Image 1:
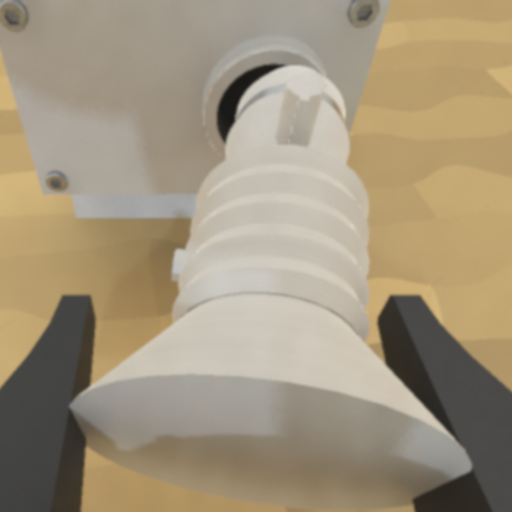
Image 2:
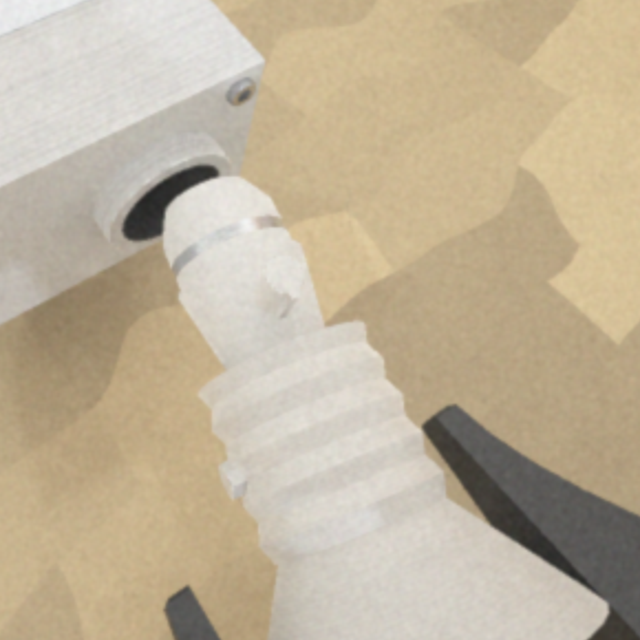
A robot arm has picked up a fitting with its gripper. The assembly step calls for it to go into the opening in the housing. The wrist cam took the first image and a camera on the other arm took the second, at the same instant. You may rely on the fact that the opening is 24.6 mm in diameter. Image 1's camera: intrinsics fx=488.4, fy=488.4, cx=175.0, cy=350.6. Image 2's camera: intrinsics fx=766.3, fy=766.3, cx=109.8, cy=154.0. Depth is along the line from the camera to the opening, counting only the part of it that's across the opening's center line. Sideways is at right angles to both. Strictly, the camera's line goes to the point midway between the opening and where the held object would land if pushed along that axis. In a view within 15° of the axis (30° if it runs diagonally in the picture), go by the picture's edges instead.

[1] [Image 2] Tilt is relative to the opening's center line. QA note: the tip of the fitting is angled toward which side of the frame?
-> Right
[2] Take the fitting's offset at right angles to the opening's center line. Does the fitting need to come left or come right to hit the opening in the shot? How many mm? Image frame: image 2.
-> Left, 6 mm
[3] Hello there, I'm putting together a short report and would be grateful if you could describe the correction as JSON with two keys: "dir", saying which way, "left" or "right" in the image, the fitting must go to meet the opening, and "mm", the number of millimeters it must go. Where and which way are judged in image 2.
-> {"dir": "left", "mm": 6}
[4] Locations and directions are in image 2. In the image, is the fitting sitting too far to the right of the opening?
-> Yes
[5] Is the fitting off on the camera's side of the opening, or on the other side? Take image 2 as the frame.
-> the camera's side
